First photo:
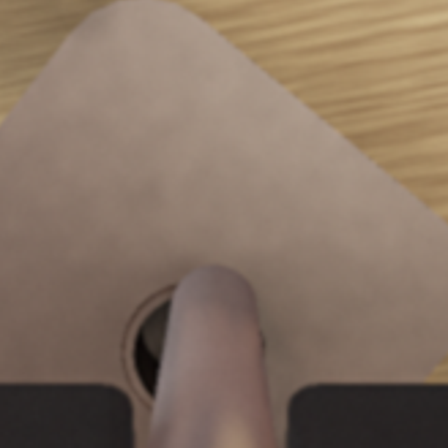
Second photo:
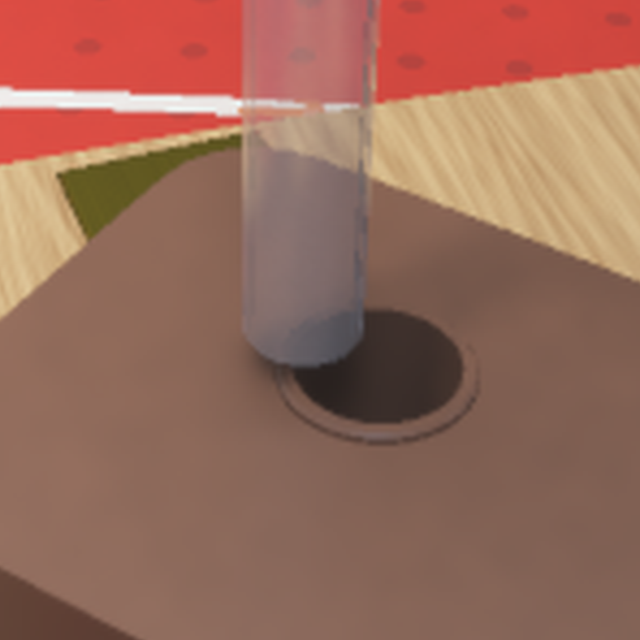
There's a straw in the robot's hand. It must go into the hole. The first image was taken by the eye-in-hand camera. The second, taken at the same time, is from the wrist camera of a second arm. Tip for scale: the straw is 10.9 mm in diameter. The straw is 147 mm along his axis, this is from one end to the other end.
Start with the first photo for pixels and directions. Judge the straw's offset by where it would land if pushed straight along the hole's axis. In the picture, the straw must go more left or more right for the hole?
More left
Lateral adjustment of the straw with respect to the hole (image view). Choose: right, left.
Left
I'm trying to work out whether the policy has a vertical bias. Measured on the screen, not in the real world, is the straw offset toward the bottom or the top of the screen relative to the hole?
Top
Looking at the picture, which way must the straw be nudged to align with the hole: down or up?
Down
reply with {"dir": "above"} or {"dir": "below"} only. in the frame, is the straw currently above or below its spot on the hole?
{"dir": "above"}
